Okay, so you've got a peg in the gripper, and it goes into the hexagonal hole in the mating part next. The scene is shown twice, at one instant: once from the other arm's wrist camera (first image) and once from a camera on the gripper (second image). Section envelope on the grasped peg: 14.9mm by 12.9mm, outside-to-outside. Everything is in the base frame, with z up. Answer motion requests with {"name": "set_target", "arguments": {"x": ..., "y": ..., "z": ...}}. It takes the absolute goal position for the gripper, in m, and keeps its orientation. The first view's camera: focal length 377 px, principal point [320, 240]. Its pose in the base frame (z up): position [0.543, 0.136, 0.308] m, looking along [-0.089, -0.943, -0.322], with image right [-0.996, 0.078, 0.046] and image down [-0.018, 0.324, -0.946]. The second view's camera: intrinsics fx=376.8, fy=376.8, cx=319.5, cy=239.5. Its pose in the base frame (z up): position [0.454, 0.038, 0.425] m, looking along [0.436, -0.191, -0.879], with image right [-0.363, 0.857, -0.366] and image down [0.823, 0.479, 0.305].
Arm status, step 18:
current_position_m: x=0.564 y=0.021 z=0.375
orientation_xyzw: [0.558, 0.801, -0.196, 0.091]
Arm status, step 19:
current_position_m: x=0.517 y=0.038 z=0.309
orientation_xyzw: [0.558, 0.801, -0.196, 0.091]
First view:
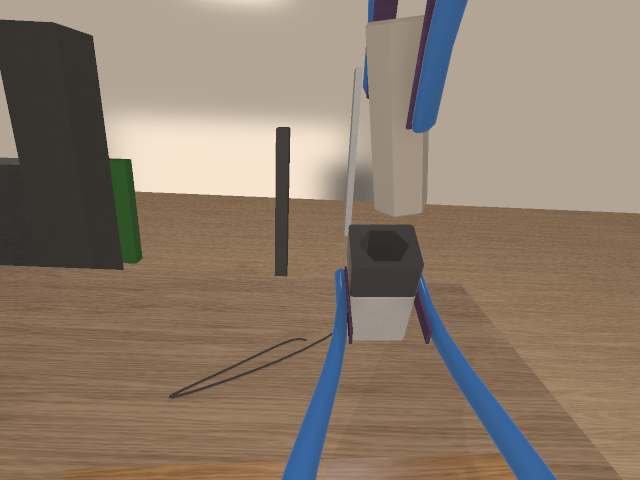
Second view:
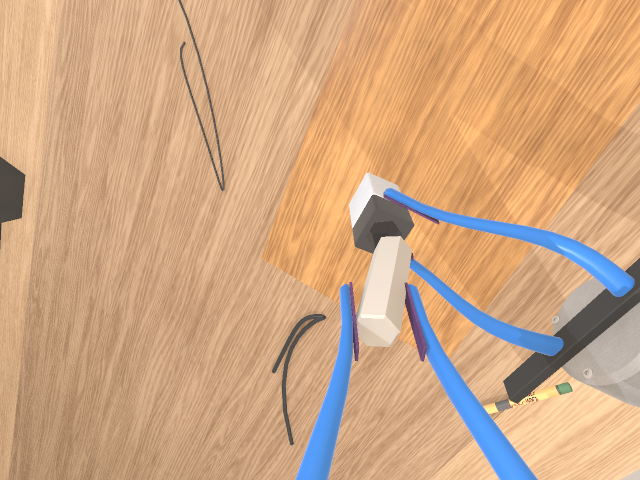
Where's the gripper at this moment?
x=0.517 y=0.038 z=0.309
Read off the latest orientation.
[0.558, 0.801, -0.196, 0.091]
